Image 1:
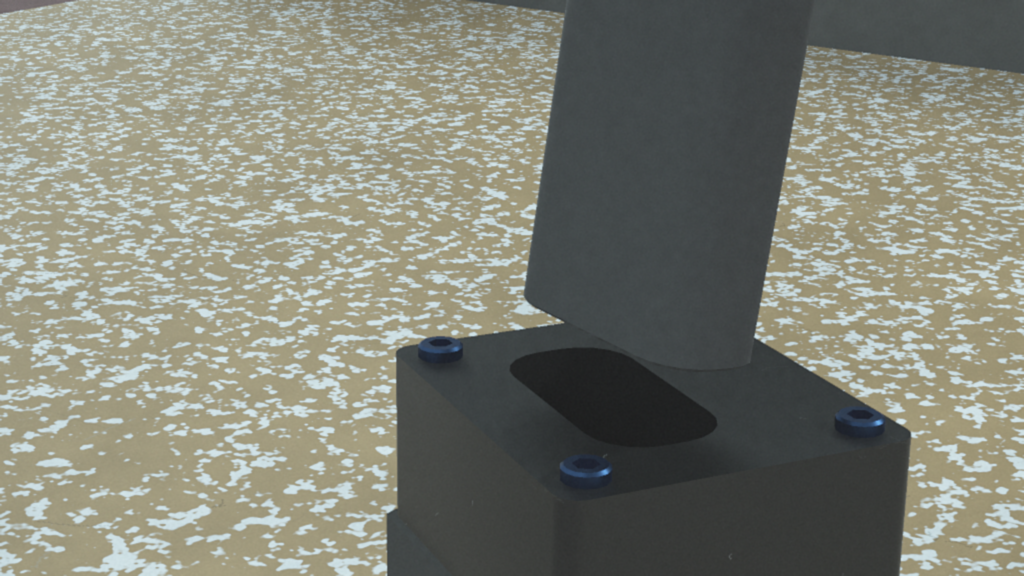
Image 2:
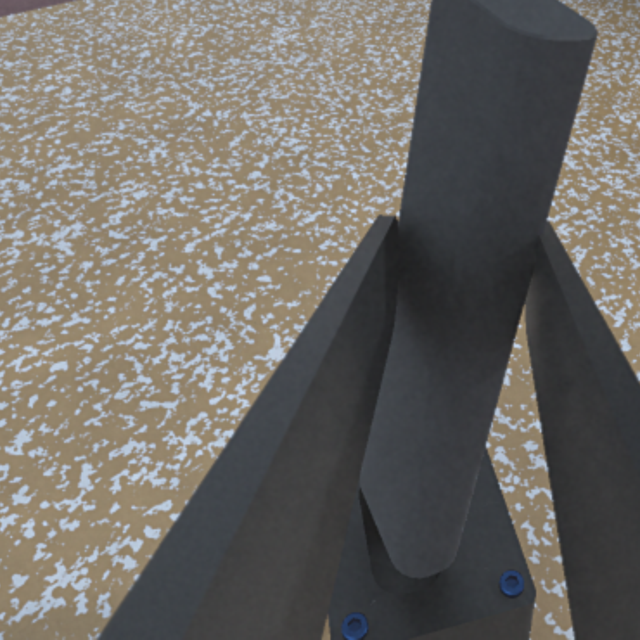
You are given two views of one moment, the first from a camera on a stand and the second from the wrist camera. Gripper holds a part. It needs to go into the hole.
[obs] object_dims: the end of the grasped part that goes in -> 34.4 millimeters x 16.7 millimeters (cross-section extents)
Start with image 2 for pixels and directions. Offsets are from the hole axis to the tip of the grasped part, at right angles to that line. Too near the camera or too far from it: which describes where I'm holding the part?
Too near the camera.
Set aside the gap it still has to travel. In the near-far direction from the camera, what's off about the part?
It's too near the camera.
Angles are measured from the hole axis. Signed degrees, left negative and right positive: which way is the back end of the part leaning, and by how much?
+8.1°
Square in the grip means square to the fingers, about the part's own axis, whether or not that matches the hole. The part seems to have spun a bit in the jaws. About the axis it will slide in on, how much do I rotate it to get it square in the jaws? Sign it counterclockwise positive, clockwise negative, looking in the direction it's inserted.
-27.7°
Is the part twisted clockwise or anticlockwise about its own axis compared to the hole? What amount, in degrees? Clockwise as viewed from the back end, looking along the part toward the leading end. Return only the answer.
Anticlockwise, 11.2 deg
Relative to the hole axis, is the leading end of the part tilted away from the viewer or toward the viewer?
Toward
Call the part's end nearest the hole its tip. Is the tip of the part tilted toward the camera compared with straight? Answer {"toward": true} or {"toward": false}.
{"toward": true}
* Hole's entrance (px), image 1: x=609, y=393
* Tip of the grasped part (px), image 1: x=633, y=329
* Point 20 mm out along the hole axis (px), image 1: x=613, y=247
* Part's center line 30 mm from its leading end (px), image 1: x=670, y=98
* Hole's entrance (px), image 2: x=399, y=525
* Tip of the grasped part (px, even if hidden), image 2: x=406, y=513
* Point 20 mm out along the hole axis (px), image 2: x=398, y=478
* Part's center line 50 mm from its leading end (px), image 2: x=435, y=370
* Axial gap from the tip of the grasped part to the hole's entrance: 9.9 mm
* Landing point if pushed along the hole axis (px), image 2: x=407, y=535
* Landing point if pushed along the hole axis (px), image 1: x=630, y=401
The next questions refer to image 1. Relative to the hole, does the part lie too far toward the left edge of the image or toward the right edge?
It lies too far toward the right edge.
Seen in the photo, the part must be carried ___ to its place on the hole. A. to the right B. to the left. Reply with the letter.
B
